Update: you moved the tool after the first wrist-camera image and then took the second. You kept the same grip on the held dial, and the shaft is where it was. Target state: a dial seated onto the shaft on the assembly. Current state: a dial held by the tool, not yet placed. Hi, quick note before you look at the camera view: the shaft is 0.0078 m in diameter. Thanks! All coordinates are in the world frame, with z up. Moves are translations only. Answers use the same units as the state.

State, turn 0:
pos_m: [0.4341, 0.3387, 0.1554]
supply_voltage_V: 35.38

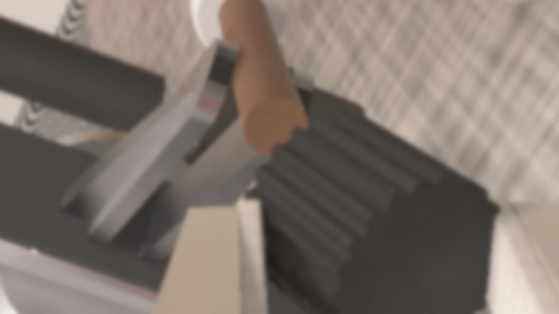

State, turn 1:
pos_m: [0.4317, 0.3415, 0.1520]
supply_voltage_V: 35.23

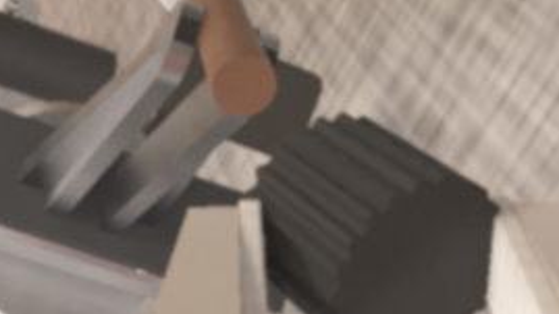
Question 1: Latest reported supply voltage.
35.23 V

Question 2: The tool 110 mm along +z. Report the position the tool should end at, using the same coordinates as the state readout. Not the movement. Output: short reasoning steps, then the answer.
Now at [0.4317, 0.3415, 0.1520]
Move by [0.0000, 0.0000, 0.1100]
x: 0.4317 + 0.0000 = 0.4317
y: 0.3415 + 0.0000 = 0.3415
z: 0.1520 + 0.1100 = 0.2620
Final answer: [0.4317, 0.3415, 0.2620]
